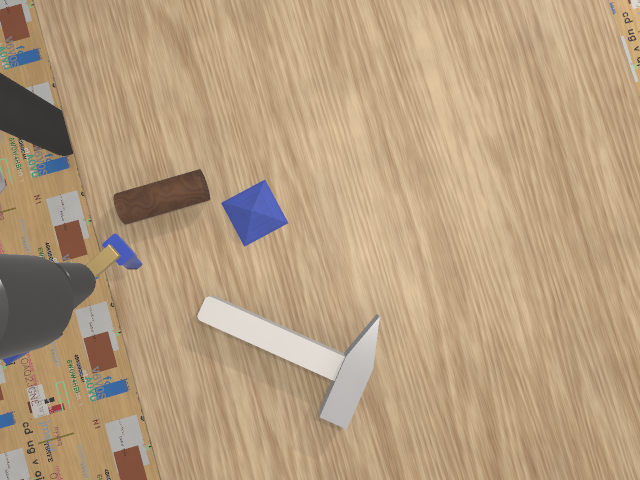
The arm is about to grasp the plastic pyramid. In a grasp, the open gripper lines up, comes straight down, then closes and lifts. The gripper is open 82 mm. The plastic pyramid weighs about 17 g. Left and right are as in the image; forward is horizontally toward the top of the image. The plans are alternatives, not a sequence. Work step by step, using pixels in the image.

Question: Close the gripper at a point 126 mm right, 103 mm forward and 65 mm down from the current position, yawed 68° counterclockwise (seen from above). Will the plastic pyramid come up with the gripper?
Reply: Open fingertips: [239, 146] and [267, 224]
Their height above the table: 15 mm
Way in: clear.
The fingers overlap it by 7 mm from their tips.
They meet a corner or a slope.
That's too steep for friction to hold.
Answer: No.

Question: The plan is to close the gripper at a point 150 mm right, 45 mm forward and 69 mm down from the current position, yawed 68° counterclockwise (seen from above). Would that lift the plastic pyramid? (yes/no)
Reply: Open fingertips: [264, 205] and [291, 284]
Their height above the table: 11 mm
Way in: a finger hits the plastic pyramid at [255, 207].
Answer: no
